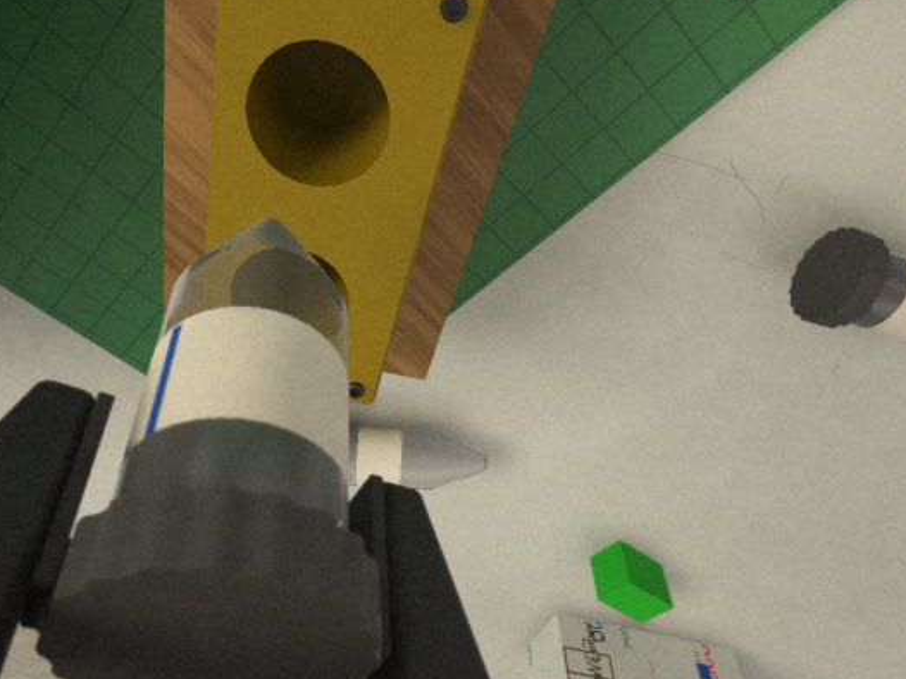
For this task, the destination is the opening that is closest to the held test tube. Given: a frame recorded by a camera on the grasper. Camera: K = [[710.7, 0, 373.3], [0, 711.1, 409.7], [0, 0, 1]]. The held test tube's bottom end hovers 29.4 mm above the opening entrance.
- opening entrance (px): (317, 118)
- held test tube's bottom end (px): (271, 234)
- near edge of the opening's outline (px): (340, 45)
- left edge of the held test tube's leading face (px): (252, 229)
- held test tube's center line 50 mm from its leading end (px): (238, 475)
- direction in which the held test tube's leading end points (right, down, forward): [-0.03, -0.71, 0.70]
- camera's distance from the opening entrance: 14.2 cm
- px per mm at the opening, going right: 5.5
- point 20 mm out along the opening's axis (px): (304, 165)
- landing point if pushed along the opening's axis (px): (295, 158)
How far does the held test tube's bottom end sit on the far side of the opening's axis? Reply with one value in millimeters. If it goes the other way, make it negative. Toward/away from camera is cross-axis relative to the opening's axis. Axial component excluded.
8.8
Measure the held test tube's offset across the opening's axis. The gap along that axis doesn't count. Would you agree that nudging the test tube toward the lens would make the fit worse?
No
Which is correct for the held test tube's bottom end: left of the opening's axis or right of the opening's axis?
left
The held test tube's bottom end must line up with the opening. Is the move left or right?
right
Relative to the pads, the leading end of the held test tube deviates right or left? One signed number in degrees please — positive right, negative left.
0.0
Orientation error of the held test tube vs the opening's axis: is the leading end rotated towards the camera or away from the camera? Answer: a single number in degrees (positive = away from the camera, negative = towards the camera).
-0.7
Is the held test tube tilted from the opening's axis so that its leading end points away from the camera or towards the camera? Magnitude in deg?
towards, 0.7°
